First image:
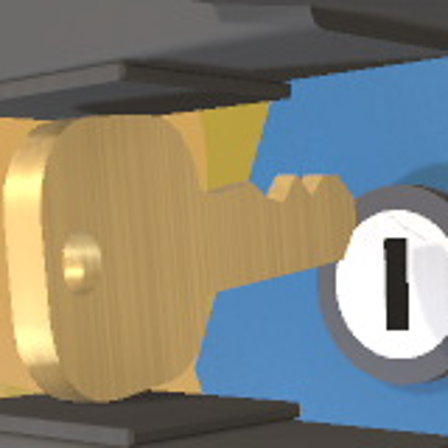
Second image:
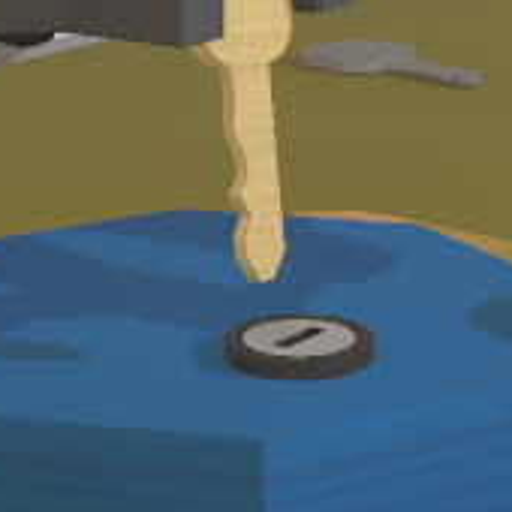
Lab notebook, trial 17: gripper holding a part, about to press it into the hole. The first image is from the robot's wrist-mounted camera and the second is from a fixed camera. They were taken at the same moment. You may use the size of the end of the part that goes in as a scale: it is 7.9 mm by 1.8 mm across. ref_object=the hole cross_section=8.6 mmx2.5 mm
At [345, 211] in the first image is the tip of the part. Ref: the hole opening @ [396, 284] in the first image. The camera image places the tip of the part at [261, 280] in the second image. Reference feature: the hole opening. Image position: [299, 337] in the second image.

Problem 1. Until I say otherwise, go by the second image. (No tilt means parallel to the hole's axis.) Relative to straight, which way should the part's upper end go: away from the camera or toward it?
Its upper end should go toward the camera.
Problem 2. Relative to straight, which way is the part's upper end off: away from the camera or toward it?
Its upper end is off away from the camera.
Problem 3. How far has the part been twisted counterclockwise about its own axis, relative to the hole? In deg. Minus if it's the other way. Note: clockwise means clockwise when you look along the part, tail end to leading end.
0.0
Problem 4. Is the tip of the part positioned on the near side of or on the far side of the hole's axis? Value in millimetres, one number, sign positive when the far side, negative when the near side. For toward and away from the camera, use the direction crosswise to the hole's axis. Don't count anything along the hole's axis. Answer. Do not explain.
-5.0
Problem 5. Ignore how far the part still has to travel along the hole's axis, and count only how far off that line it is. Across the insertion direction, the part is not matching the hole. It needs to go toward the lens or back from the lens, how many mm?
Back from the lens, 5.0 mm.
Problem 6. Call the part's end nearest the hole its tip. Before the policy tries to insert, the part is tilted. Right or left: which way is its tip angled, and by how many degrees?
Right, 4.7 degrees
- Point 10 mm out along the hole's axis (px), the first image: [332, 288]
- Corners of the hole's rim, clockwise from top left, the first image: [383, 238], [407, 238], [409, 330], [386, 330]
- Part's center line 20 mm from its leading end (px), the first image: [230, 232]
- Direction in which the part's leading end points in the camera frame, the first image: [0.56, -0.09, 0.83]
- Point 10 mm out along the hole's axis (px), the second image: [298, 258]
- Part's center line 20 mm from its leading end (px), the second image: [247, 114]
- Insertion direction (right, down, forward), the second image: [0.01, 1.00, 0.06]
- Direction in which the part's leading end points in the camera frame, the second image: [0.09, 0.99, -0.12]
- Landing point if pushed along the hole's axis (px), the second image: [262, 351]
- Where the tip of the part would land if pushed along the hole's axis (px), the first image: [400, 212]
